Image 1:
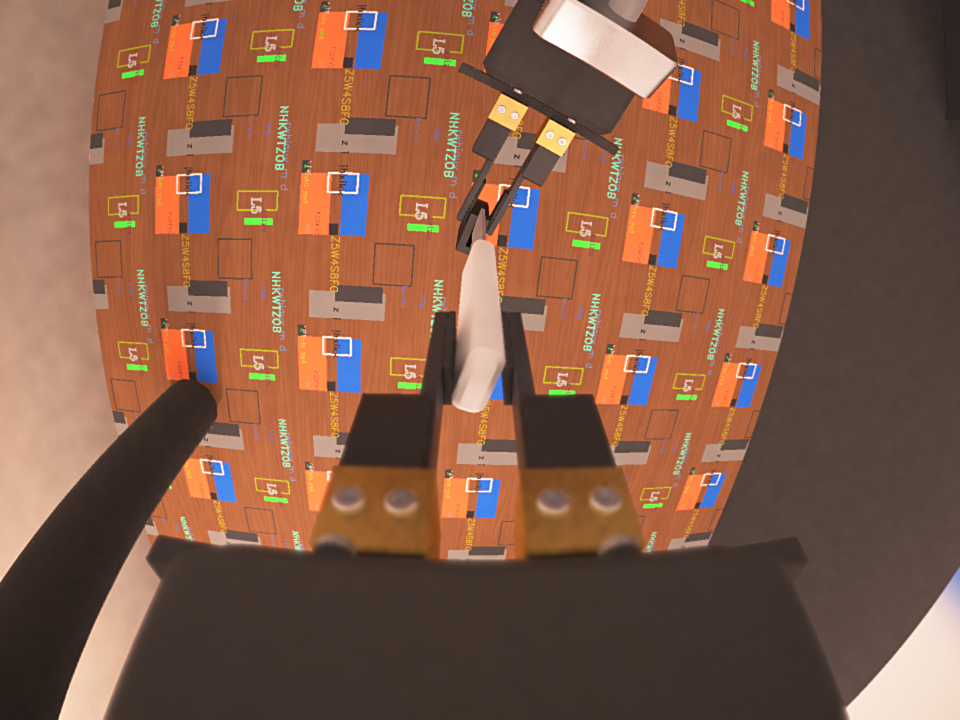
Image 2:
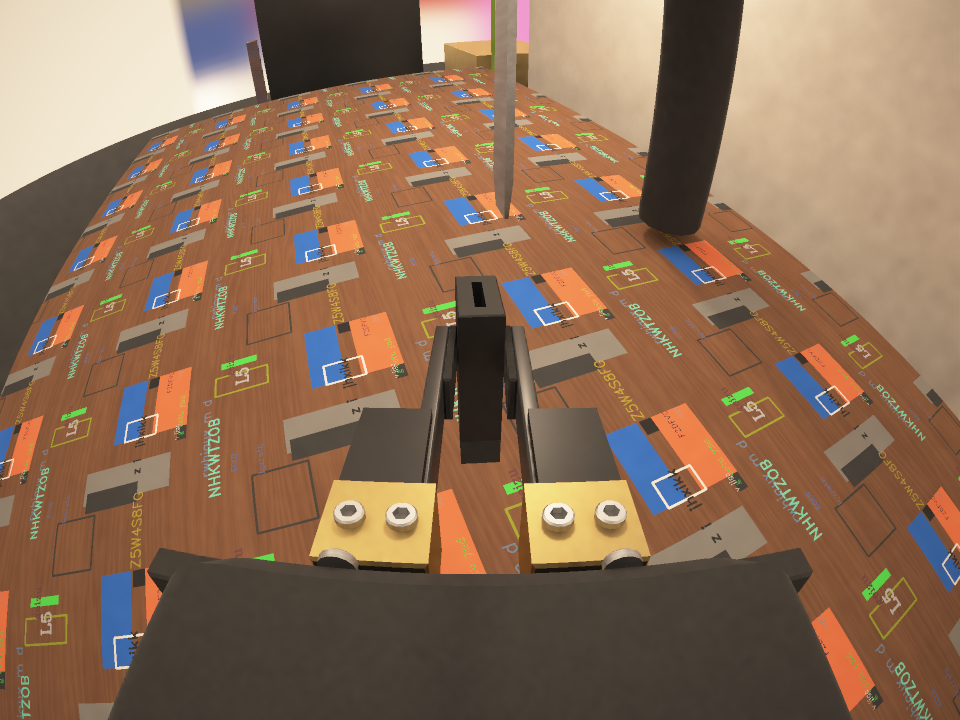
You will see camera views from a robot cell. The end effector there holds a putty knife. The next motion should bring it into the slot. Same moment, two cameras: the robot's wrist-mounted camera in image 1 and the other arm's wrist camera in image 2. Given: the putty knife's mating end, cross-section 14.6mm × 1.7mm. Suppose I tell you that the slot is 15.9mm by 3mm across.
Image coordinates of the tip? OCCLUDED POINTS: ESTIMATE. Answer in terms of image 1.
[478, 218]

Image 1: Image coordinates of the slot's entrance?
[472, 235]

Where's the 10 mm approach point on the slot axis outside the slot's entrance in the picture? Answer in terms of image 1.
[472, 240]

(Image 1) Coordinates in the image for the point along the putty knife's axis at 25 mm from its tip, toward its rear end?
[478, 230]

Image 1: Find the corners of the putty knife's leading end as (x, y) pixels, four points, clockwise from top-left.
[481, 208], [482, 208], [475, 227], [474, 227]

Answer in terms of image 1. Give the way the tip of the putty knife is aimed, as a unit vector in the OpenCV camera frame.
[0.00, -0.51, 0.86]

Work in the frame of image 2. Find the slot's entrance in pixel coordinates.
[478, 293]

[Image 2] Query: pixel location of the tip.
[501, 211]

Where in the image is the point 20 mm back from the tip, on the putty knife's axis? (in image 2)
[503, 120]

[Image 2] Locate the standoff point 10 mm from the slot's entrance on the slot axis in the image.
[478, 260]

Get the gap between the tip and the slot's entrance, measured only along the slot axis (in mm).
28.6

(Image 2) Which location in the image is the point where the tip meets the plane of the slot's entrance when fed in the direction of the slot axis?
[498, 325]

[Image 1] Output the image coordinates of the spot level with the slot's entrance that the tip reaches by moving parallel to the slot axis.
[478, 206]

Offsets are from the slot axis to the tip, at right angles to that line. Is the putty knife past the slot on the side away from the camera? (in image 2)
No

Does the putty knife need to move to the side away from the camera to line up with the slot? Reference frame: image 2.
Yes

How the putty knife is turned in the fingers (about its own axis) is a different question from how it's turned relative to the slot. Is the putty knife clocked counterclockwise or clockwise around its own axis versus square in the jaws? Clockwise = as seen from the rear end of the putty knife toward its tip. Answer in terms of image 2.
Clockwise

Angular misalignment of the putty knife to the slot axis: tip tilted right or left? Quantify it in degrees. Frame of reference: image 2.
0 degrees

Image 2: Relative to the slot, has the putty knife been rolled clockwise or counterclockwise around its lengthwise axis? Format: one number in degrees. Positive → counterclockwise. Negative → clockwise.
+3

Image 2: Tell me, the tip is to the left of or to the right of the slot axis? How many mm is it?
5.3 mm right

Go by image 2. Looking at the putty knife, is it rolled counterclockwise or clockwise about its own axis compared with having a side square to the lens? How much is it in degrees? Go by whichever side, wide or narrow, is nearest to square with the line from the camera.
10 degrees counterclockwise

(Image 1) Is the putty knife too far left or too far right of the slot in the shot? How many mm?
Right, 3.7 mm
